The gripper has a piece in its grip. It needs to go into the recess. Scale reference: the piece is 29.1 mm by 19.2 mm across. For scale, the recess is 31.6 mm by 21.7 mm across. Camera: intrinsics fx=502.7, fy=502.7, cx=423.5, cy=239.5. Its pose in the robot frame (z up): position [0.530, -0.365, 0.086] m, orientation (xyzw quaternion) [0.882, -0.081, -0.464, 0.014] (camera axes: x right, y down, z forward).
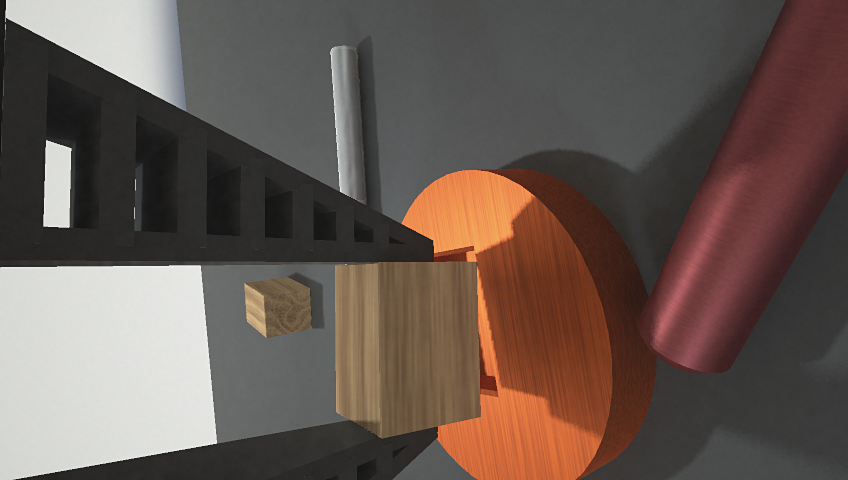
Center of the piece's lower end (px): (450, 333)
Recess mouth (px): (453, 320)
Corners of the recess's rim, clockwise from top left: (418, 259), (471, 250), (495, 392), (437, 382)
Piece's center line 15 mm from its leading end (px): (385, 340)
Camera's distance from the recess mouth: 12.1 cm
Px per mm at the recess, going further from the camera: 2.5
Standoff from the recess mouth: 10.7 mm
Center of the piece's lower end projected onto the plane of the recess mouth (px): (488, 323)

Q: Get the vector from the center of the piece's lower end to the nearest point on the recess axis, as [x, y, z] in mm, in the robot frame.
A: [-12.5, 0.6, 0.0]

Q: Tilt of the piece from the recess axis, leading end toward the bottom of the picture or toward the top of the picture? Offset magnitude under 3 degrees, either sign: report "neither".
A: Down

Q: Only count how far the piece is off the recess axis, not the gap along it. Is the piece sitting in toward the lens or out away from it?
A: in

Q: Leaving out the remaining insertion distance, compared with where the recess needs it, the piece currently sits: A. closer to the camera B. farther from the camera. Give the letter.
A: A

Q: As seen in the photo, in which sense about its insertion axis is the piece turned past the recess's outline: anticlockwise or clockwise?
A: clockwise

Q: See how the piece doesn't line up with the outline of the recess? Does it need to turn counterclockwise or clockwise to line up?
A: counterclockwise

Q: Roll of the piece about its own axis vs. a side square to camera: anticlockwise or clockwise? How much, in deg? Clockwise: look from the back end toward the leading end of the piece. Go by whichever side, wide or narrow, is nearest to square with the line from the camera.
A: 8 degrees clockwise

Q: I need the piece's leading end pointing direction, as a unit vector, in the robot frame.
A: [0.03, -0.12, -0.99]

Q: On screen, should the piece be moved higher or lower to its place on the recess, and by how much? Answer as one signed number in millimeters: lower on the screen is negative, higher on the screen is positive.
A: +2.6 mm

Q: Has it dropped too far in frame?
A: Yes

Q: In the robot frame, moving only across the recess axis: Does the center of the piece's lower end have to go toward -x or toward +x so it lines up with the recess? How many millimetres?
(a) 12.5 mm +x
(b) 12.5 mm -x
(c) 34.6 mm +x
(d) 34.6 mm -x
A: b

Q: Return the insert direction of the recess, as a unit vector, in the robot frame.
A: [0.00, 0.00, -1.00]
